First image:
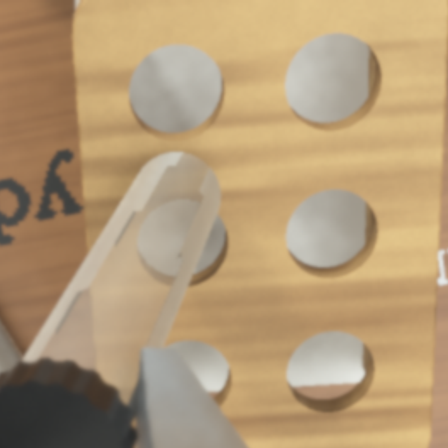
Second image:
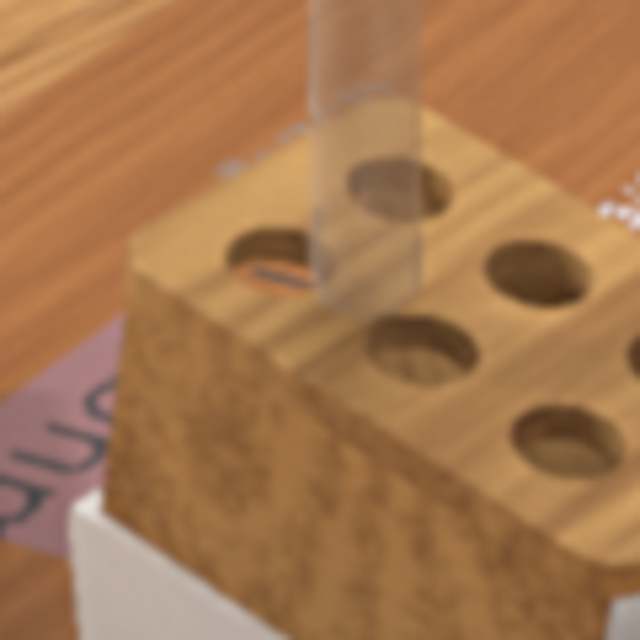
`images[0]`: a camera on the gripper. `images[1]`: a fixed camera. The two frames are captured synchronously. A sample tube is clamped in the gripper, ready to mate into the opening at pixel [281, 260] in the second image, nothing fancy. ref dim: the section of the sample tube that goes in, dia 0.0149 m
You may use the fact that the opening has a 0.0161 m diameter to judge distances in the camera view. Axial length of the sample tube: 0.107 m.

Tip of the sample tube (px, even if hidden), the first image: [177, 194]
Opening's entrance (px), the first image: [176, 93]
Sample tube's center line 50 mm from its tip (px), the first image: [129, 289]
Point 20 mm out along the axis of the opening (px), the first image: [183, 120]
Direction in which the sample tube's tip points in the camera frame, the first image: [0.19, -0.45, 0.87]
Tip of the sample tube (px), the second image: [366, 285]
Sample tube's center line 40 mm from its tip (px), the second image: [365, 74]
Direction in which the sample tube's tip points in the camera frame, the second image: [-0.03, 0.78, 0.63]
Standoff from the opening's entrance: 0.005 m
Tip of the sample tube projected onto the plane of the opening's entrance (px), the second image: [361, 315]
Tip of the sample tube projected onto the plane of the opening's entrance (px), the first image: [176, 185]
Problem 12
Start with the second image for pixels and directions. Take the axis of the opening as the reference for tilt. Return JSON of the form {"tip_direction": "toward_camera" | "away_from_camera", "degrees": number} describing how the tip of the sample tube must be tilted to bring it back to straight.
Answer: {"tip_direction": "toward_camera", "degrees": 8}
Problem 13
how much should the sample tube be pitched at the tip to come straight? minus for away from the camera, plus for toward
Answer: +8°
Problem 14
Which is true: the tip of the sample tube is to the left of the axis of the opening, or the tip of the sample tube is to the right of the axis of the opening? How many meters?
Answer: Right, 0.012 m
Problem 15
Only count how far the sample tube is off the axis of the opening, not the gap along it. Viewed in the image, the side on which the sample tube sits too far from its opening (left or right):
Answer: Right
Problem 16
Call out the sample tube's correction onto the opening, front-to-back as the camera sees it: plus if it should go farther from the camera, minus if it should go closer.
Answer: +10 mm
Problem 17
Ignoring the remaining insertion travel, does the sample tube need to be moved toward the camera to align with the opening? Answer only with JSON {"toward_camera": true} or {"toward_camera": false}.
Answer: {"toward_camera": false}
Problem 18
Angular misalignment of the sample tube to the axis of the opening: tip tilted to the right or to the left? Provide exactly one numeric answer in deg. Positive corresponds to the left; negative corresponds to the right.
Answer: -7
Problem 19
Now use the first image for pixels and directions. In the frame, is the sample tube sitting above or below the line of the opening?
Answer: Below
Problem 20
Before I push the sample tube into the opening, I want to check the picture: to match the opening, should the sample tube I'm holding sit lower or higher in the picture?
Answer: higher
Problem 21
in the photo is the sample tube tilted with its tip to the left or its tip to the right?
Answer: right
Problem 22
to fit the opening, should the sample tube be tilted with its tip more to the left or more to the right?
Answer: left
